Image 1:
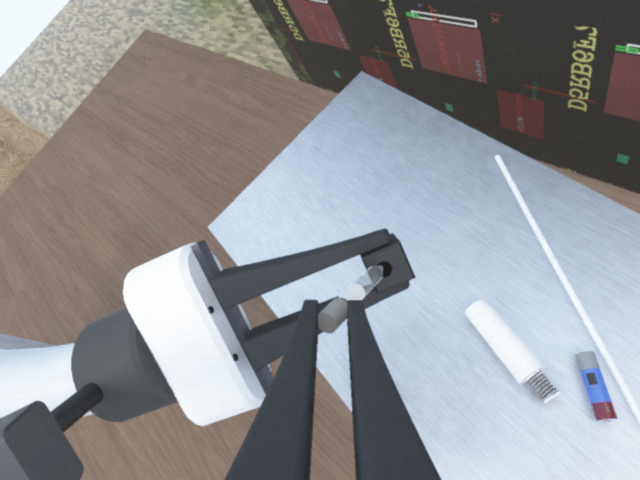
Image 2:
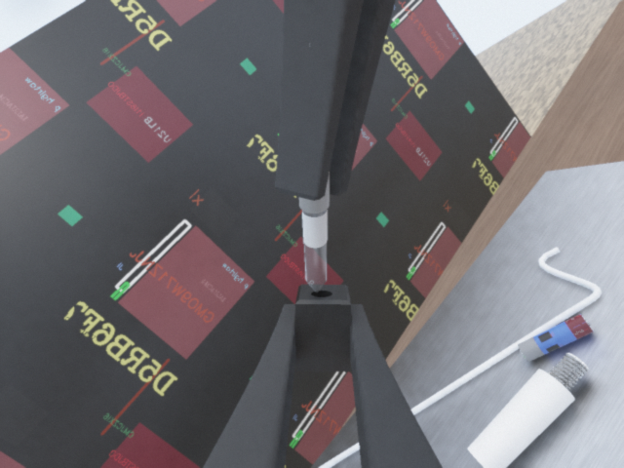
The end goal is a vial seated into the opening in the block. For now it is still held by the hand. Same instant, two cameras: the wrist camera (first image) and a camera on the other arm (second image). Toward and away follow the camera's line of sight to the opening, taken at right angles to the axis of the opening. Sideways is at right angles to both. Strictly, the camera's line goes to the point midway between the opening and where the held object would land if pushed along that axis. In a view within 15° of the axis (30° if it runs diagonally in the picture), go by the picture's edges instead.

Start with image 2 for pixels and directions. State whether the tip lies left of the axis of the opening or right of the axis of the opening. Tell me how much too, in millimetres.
Left, 2.2 mm
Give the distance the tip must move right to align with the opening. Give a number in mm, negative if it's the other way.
2.2
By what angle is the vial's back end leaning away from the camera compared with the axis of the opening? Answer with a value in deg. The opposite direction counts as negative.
-32
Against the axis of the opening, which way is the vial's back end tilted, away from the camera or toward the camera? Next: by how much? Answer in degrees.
Toward, 32°
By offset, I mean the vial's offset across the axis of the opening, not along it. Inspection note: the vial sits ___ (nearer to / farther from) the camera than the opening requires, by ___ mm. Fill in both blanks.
Nearer to, 1.0 mm
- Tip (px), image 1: [381, 267]
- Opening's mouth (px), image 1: [384, 269]
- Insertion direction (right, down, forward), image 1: [0.02, -0.16, 0.99]
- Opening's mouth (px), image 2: [321, 293]
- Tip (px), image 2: [316, 290]
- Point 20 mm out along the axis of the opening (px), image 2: [321, 249]
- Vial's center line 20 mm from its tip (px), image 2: [315, 258]
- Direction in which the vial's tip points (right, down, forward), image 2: [0.01, 0.73, 0.68]
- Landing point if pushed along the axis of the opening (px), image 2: [316, 294]
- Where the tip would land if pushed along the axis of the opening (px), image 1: [380, 266]
